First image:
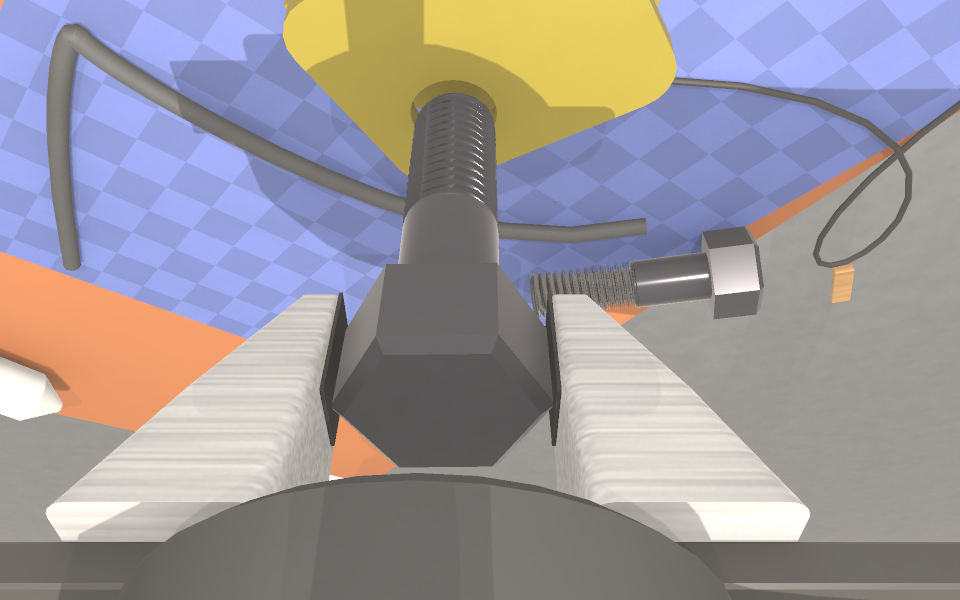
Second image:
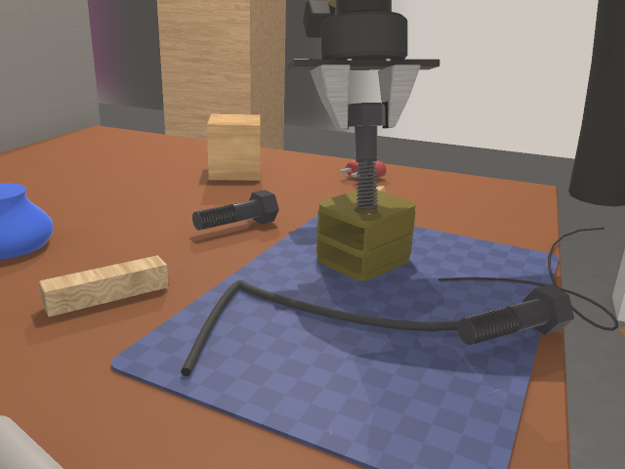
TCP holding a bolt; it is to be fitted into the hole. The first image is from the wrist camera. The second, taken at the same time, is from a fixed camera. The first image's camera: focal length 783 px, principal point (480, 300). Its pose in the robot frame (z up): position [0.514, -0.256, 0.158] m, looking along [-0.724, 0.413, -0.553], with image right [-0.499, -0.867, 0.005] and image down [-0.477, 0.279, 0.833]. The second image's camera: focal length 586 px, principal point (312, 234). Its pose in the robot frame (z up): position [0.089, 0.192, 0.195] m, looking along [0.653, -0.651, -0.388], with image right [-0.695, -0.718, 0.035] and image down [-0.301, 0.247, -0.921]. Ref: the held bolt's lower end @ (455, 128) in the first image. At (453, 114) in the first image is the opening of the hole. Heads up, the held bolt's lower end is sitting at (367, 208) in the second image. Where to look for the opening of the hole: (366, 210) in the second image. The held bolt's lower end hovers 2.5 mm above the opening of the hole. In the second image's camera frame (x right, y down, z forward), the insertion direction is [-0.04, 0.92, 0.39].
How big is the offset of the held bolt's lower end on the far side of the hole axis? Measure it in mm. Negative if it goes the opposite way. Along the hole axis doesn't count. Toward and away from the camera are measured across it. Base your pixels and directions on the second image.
-2.0

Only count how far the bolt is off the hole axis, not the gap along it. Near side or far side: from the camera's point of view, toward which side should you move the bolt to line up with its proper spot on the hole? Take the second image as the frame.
Far side

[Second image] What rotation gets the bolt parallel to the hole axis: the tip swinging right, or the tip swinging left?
Left

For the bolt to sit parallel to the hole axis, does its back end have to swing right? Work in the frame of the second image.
Yes

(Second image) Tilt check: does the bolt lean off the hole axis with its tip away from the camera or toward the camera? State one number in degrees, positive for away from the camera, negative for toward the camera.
-14

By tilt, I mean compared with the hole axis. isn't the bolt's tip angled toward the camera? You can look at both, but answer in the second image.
yes
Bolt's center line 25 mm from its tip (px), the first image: (452, 185)
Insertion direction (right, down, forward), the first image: [0.00, -0.83, 0.55]
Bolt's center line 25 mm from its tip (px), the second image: (366, 180)
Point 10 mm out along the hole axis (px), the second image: (366, 199)
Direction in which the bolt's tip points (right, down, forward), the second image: [0.03, 0.99, 0.15]
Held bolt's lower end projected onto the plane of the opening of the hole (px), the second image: (367, 211)
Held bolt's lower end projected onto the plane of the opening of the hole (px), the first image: (455, 120)
